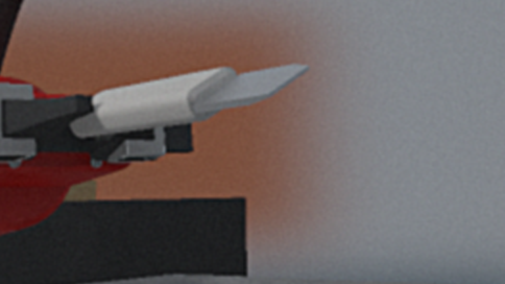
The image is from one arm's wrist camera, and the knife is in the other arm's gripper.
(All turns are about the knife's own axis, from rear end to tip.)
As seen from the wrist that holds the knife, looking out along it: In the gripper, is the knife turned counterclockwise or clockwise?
Clockwise

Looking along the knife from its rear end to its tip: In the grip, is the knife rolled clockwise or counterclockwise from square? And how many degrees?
Clockwise, 30.9 degrees

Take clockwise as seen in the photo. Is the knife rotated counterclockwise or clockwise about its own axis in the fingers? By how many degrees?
Counterclockwise, 30.9 degrees
